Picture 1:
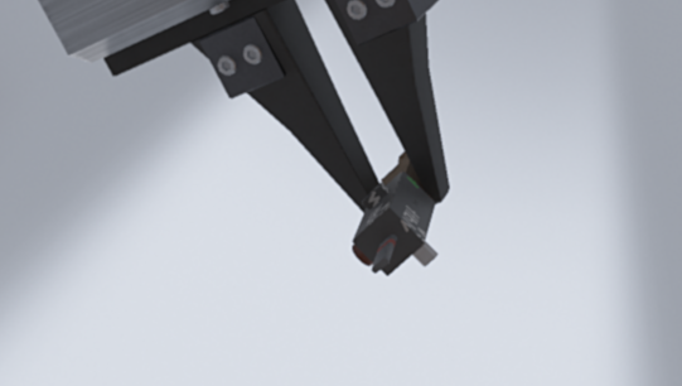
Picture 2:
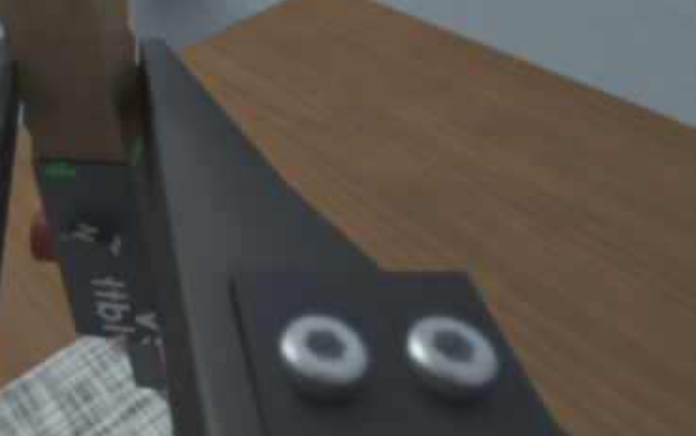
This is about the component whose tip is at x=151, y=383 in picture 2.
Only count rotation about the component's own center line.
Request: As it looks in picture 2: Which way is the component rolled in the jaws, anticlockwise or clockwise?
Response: Clockwise
